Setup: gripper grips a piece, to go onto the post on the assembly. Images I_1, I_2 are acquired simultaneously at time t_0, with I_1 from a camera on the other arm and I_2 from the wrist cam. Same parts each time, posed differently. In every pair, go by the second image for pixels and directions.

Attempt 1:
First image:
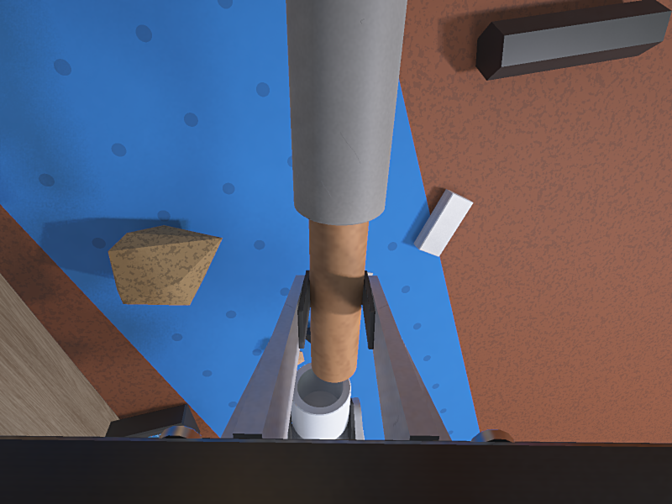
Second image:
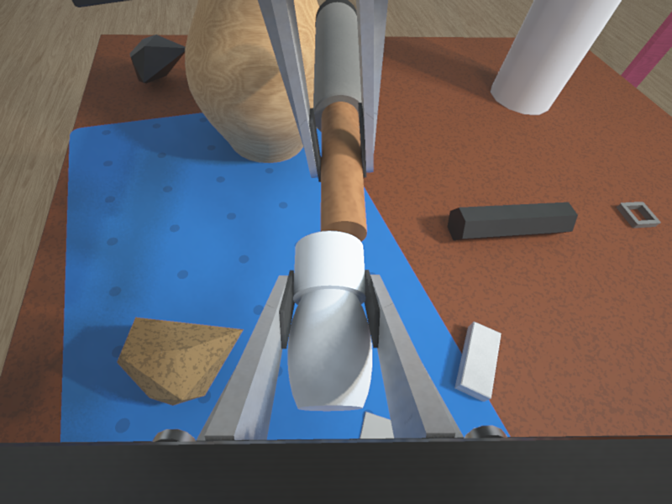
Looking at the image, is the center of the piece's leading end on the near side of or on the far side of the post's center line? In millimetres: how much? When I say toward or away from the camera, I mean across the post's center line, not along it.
near side, 3.4 mm
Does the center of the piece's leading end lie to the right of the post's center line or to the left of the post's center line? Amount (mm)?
left, 4.9 mm
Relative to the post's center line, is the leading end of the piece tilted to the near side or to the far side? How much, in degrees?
near side, 2 degrees
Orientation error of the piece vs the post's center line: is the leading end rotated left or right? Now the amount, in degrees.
0 degrees
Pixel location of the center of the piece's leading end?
(329, 248)
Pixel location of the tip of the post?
(343, 234)

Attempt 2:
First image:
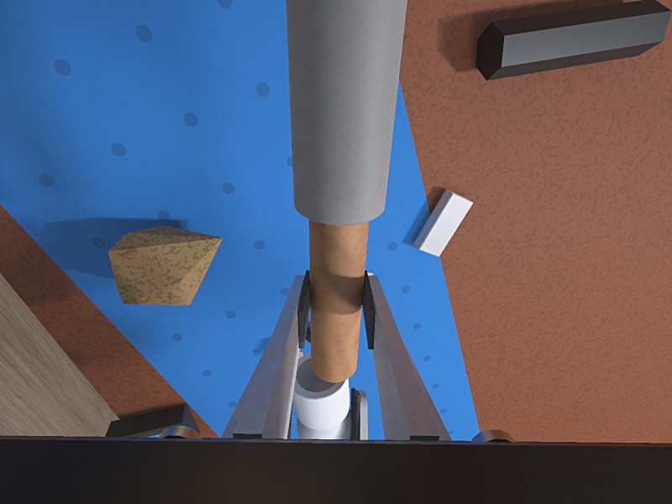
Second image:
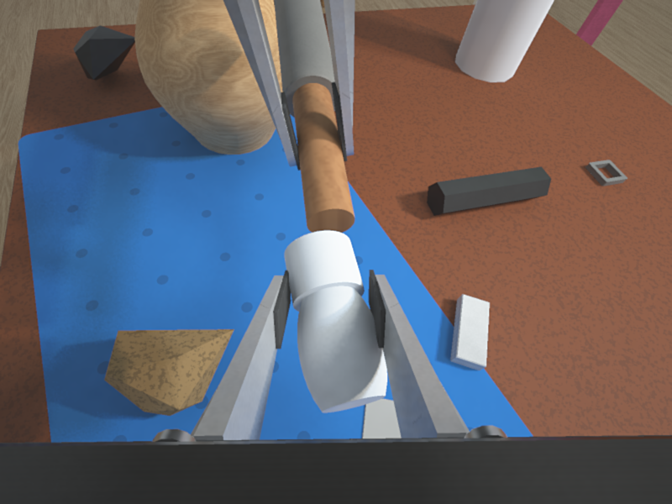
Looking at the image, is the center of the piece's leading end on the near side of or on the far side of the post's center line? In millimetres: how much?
far side, 2.3 mm
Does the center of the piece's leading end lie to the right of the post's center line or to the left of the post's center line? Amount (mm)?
left, 5.6 mm
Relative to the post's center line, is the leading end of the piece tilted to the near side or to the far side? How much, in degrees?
far side, 1 degree
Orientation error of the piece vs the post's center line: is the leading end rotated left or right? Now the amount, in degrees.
left, 5 degrees
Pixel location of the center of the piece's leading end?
(317, 249)
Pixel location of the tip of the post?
(330, 223)

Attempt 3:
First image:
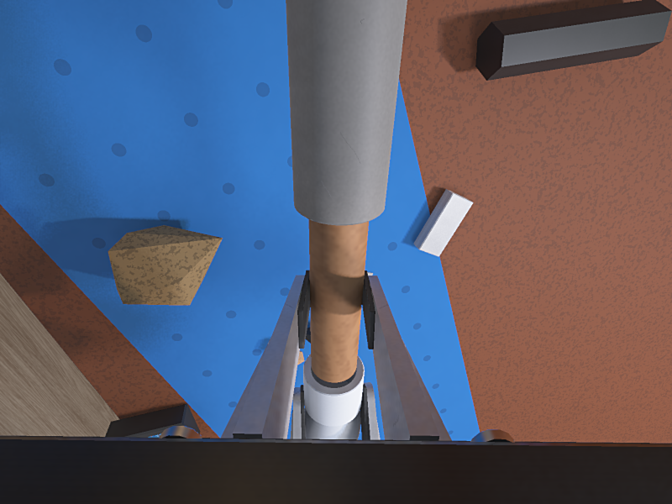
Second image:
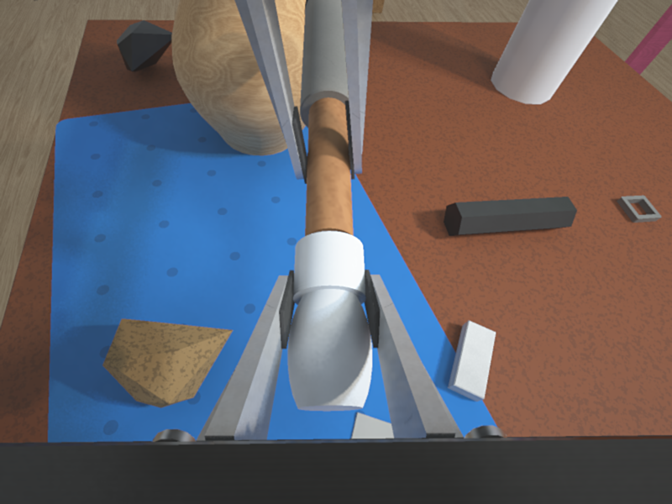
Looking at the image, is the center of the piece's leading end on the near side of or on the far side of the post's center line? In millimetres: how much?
0.0 mm
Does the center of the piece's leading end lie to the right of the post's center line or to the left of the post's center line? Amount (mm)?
0.0 mm
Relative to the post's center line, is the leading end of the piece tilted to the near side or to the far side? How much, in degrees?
0 degrees
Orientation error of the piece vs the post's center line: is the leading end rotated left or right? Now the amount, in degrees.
0 degrees
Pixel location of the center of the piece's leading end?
(329, 248)
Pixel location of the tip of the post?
(329, 241)

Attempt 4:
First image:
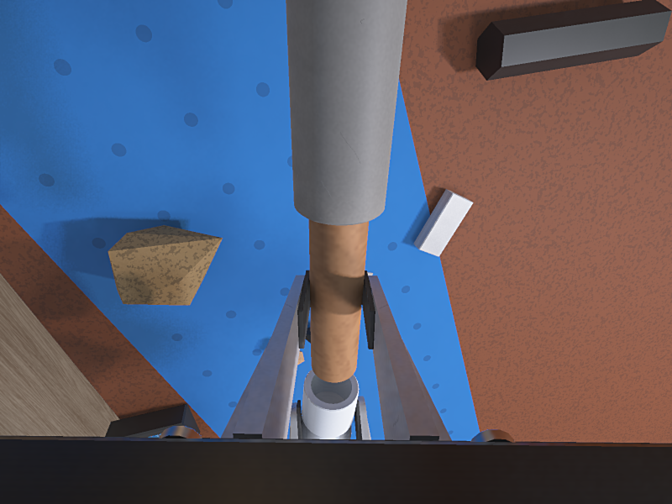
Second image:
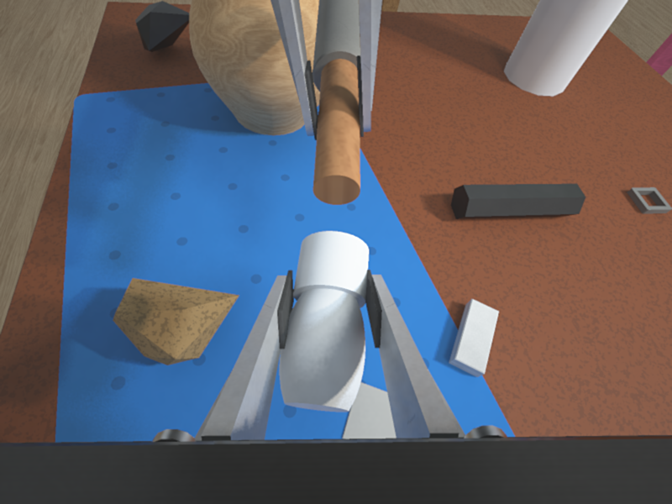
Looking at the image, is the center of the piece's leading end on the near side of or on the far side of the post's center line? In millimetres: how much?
far side, 5.4 mm
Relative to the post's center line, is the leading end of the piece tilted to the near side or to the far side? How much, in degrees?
0 degrees
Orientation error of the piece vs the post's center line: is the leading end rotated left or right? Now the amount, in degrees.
right, 4 degrees
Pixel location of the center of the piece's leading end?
(335, 248)
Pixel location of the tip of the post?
(336, 190)

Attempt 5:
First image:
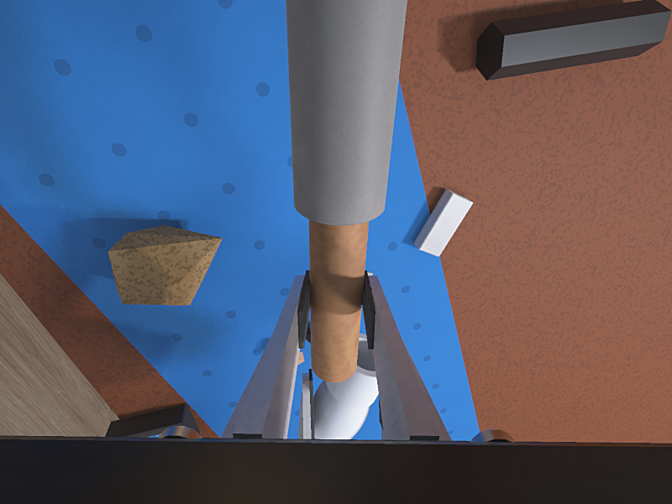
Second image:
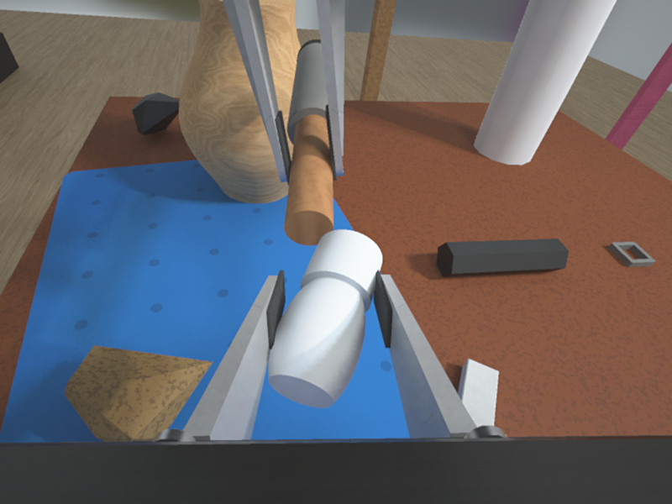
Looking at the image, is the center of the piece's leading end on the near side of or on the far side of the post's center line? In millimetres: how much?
far side, 7.2 mm
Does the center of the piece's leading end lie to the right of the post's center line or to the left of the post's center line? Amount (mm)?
right, 13.4 mm
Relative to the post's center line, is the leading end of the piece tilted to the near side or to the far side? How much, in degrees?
far side, 1 degree
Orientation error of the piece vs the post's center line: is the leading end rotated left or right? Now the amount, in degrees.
right, 17 degrees
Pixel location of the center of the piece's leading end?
(349, 253)
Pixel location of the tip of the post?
(308, 228)

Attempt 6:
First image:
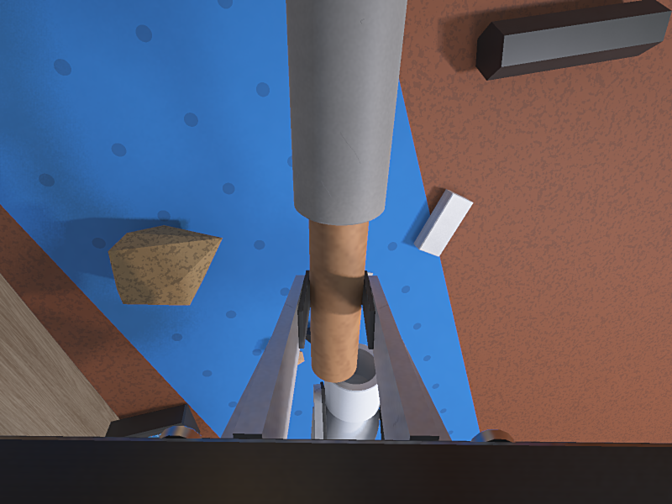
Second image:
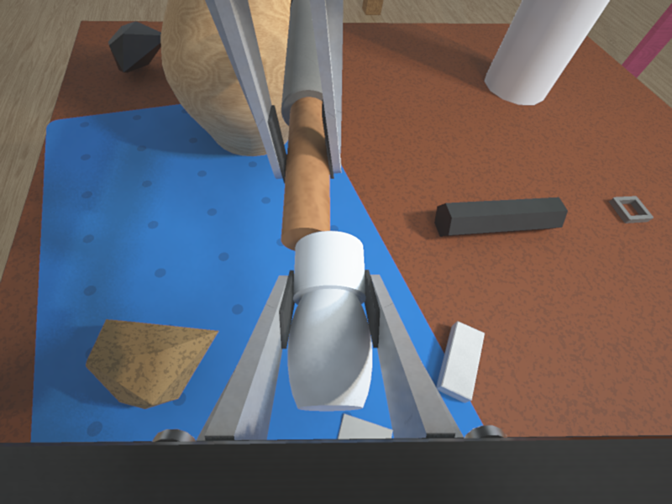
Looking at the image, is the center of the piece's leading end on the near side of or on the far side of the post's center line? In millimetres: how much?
far side, 0.4 mm
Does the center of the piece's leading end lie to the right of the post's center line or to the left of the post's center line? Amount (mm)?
right, 7.7 mm
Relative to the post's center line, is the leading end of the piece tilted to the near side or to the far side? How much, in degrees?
0 degrees
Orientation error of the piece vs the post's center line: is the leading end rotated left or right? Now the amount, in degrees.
0 degrees
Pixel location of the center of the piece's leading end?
(329, 248)
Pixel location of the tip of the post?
(305, 240)
